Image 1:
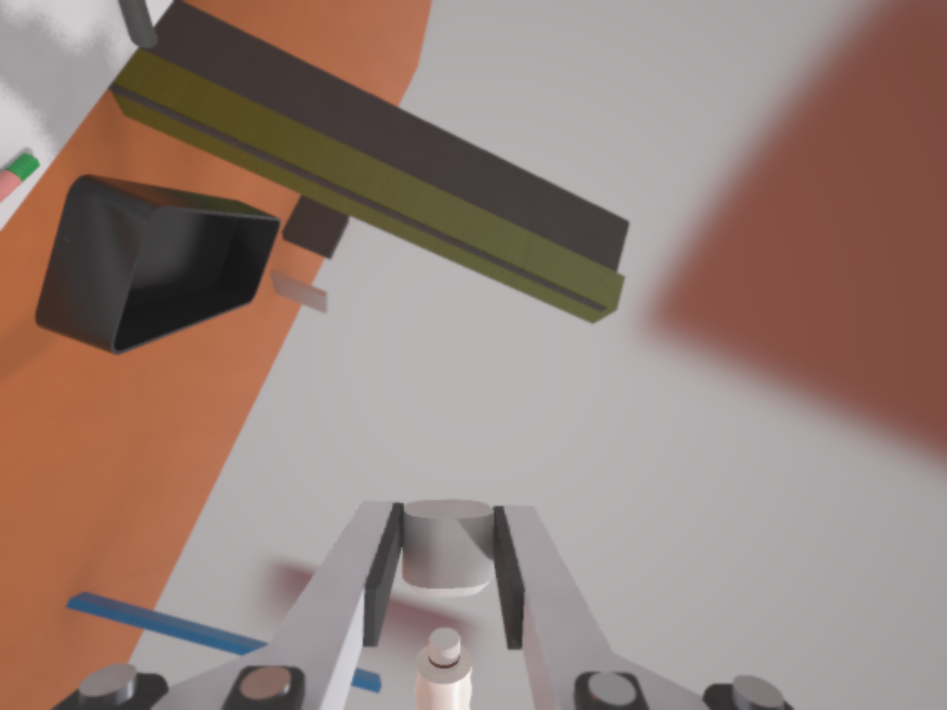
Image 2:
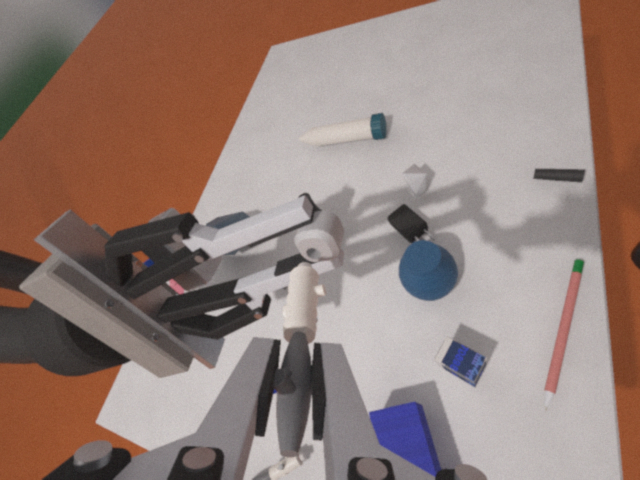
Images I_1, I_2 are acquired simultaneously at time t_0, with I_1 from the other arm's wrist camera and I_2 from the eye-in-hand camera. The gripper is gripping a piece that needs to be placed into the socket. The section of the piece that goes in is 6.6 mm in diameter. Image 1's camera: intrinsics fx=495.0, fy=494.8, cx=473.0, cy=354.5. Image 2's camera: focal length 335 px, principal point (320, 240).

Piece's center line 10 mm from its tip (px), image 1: (443, 680)
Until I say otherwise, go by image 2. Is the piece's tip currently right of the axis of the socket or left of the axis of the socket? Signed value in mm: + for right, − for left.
-1
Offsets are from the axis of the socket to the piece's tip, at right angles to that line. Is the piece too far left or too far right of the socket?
left
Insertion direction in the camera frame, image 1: [0.02, -0.99, 0.10]
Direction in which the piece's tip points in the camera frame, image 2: [0.02, -0.60, 0.80]
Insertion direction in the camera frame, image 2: [0.24, -0.67, 0.70]
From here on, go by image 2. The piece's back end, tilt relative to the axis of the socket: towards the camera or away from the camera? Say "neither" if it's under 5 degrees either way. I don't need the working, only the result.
Towards
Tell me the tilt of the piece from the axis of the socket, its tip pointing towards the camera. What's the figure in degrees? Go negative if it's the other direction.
-10
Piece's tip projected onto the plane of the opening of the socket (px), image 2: (311, 251)
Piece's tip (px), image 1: (444, 637)
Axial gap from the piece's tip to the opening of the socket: 10 mm
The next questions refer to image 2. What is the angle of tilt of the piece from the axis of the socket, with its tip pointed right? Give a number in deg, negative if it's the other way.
-10
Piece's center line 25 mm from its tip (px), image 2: (301, 312)
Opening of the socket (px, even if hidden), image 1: (438, 586)
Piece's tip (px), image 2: (305, 267)
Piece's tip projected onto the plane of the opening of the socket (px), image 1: (445, 587)
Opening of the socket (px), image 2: (313, 253)
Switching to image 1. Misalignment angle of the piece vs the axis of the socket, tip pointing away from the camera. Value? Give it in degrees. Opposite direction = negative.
-14
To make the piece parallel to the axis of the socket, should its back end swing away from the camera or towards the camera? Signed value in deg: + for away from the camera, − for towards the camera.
-14
